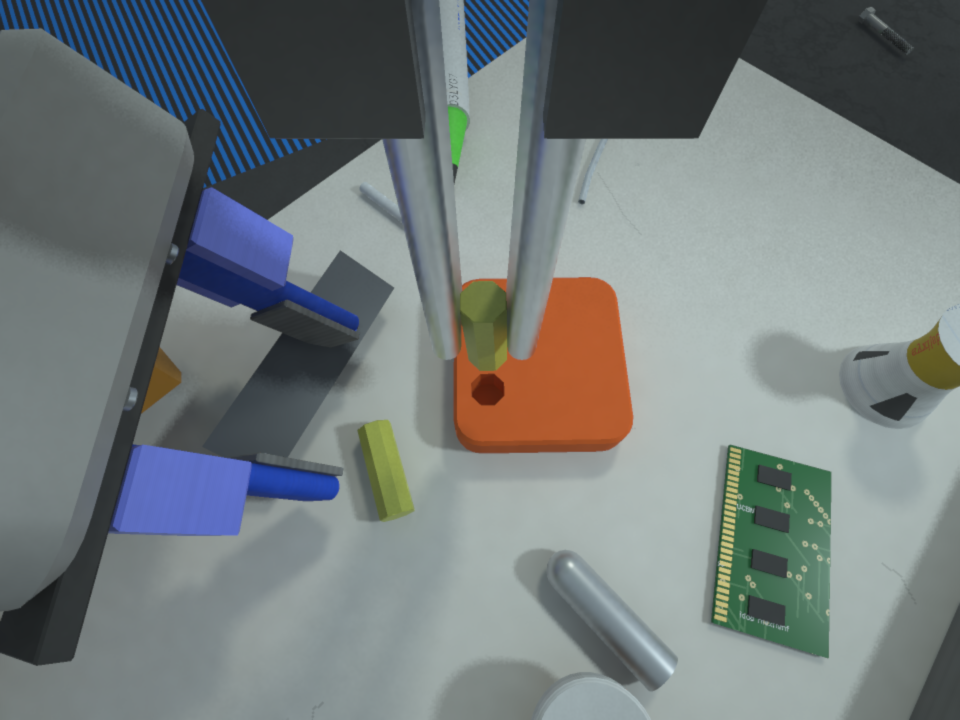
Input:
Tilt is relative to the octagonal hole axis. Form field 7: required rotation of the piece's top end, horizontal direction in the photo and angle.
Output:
Right, 2°
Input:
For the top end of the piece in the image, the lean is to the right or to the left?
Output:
left
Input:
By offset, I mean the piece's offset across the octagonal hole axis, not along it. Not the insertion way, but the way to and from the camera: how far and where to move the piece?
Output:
2 mm closer to the camera
